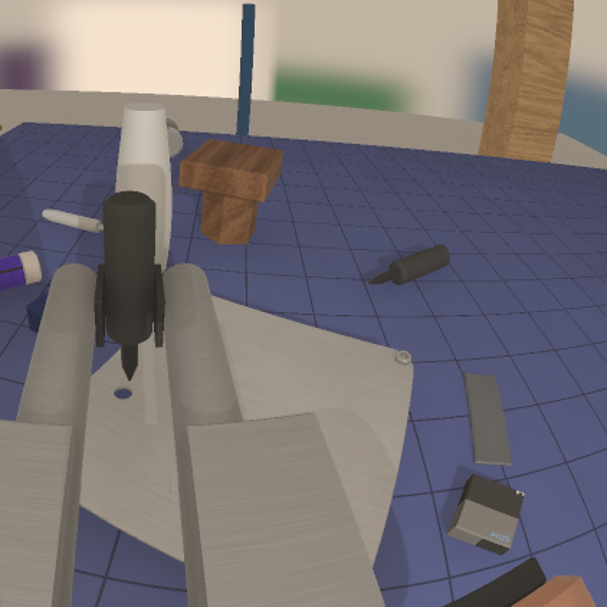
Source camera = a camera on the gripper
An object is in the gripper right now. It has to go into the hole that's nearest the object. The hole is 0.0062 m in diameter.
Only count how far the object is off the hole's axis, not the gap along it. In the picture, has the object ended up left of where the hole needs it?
No

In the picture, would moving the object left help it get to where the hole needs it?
Yes

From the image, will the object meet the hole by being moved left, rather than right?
Yes

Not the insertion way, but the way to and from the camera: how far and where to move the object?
4 mm closer to the camera

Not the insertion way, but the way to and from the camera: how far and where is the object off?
4 mm too far from the camera
